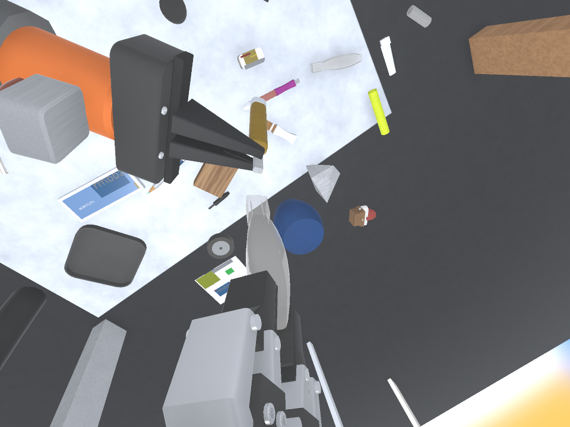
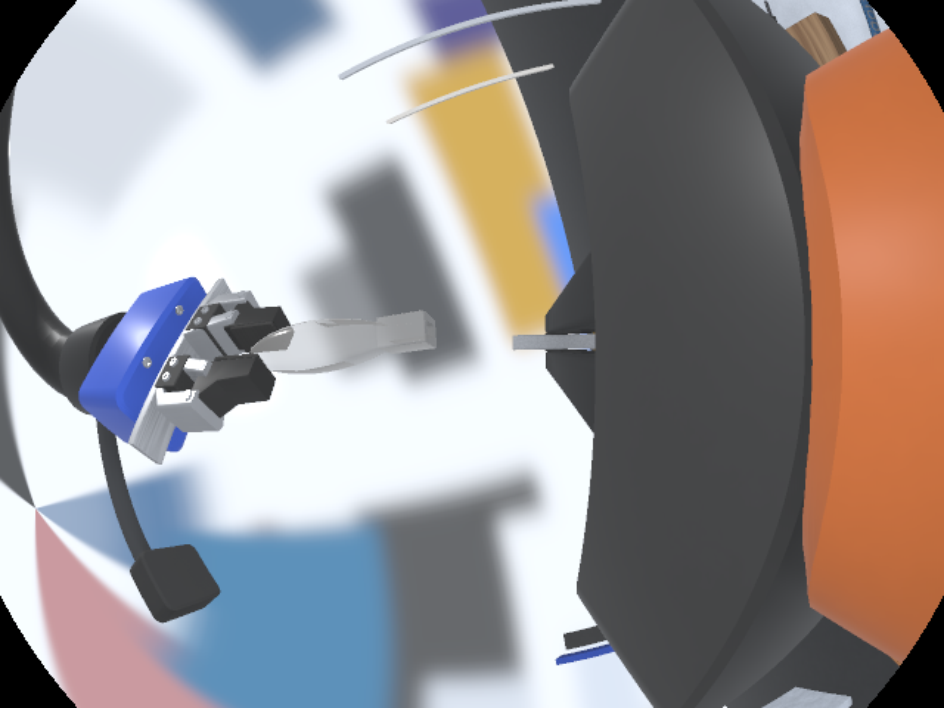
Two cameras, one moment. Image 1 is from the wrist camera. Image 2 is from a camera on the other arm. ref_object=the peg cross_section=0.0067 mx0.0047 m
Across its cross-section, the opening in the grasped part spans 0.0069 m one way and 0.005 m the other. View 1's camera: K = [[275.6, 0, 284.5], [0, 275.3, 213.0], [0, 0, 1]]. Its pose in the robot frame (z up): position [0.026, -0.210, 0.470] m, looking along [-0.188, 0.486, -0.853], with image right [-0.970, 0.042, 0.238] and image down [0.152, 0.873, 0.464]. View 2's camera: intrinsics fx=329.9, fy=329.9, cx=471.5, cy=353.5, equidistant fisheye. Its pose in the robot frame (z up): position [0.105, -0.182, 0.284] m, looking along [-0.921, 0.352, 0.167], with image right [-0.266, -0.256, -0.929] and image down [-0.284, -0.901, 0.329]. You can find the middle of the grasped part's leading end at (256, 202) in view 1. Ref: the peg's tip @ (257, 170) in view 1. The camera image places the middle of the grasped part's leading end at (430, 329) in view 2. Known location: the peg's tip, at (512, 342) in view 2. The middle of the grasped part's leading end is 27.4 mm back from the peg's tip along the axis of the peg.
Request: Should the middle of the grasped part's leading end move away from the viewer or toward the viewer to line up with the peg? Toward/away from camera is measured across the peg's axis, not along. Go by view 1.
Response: Toward

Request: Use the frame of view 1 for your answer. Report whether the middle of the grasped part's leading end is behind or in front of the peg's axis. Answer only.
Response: Behind

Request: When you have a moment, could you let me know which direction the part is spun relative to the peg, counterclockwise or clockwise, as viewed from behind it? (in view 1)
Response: Counterclockwise

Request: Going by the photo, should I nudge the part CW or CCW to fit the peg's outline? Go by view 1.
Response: Nudge it 11.6° CW.

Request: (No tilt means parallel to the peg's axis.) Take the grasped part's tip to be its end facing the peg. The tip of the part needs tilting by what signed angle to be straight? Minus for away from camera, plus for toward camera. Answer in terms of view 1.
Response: +4.6°

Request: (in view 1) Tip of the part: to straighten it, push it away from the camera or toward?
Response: Toward

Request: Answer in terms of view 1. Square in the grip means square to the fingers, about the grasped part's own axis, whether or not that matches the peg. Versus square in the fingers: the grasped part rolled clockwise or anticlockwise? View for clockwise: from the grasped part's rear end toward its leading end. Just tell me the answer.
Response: Clockwise

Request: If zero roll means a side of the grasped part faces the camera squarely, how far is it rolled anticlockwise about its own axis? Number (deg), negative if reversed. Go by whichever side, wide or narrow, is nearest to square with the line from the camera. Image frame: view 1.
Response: -11.8

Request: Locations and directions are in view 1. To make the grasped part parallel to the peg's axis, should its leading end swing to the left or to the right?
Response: Right

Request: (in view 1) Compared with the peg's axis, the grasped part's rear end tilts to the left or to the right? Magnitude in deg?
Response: Right, 6.2 deg
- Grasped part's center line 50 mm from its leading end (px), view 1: (266, 262)
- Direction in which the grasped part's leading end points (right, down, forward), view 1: [-0.18, -0.64, 0.75]
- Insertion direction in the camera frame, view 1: [-0.07, -0.70, 0.71]
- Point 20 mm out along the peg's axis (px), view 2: (452, 343)
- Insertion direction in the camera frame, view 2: [1.00, -0.02, -0.09]
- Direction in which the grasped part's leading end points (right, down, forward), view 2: [0.98, -0.12, -0.18]
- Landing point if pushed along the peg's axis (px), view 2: (512, 327)
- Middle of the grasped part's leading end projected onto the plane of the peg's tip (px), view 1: (256, 175)

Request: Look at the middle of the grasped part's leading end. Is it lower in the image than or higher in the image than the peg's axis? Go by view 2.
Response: Higher

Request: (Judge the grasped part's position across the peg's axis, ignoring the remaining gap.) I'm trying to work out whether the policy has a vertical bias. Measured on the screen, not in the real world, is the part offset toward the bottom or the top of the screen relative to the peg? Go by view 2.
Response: Top
